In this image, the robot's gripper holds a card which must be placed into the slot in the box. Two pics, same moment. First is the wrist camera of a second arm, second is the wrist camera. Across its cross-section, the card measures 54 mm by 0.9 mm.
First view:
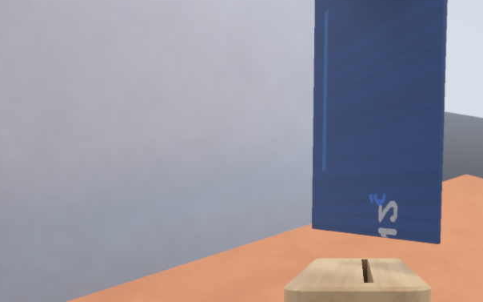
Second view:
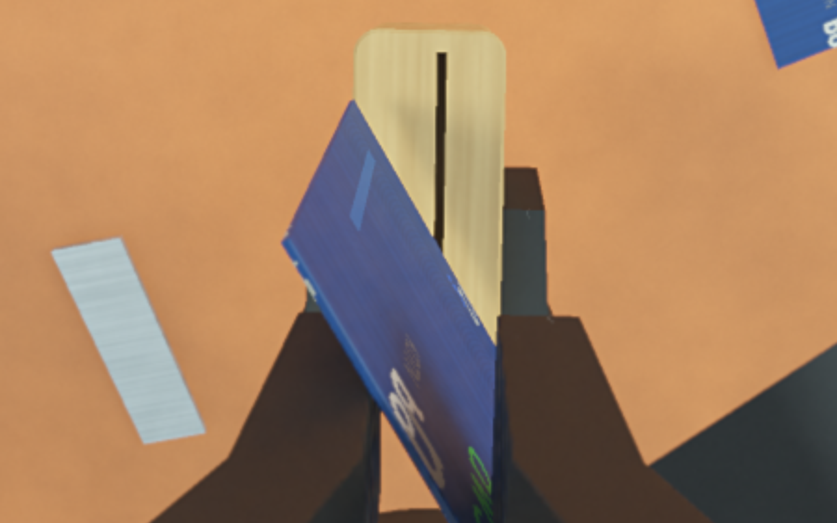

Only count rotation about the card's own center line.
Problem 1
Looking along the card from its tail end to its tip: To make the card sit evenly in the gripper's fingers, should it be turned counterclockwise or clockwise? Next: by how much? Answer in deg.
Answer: clockwise, 30°
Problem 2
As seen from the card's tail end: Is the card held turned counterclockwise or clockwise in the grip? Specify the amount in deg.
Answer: counterclockwise, 30°
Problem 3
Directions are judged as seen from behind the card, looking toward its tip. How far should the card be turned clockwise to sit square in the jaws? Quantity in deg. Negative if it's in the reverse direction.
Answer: 30
